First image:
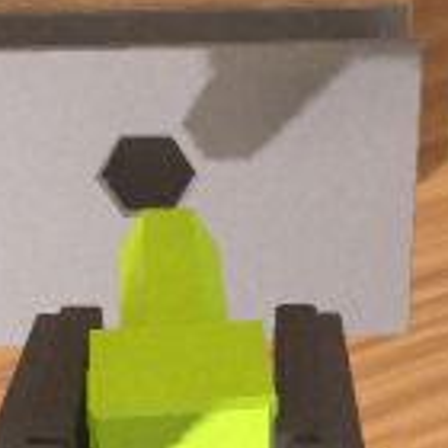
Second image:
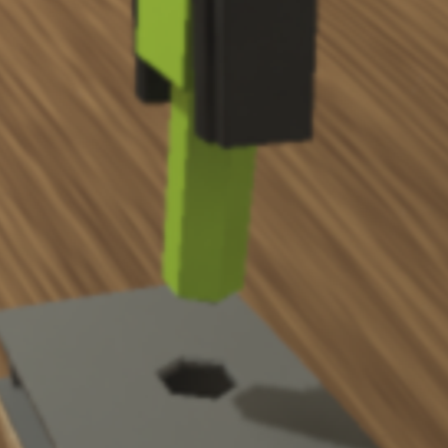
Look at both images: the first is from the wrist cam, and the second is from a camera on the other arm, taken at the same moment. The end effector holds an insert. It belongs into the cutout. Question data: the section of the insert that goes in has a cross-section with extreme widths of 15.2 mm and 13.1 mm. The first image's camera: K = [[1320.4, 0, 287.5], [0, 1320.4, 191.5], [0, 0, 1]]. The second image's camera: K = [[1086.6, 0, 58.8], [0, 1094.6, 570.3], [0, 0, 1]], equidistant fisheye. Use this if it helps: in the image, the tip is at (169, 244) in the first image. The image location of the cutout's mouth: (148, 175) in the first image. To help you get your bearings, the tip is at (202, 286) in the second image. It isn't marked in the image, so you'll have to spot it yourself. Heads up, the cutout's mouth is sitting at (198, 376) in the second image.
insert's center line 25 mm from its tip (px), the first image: (174, 326)
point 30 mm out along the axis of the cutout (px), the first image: (141, 260)
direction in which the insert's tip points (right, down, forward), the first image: [-0.11, -0.42, 0.90]
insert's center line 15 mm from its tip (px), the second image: (207, 213)
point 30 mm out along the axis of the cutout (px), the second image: (204, 237)
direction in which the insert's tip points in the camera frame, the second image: [0.00, 0.73, 0.68]
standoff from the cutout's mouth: 22 mm
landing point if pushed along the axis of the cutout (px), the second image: (198, 387)
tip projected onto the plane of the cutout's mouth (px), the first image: (171, 184)
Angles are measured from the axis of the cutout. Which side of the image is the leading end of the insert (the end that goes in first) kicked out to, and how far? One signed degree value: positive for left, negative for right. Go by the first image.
3°
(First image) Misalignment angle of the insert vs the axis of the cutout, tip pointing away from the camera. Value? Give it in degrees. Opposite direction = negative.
1
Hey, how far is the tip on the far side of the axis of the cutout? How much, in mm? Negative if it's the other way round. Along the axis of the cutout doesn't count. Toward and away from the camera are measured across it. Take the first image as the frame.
1
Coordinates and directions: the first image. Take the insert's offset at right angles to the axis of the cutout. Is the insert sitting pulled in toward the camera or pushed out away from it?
Pushed out away from the camera, 1 mm.
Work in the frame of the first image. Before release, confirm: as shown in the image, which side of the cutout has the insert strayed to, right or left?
Right
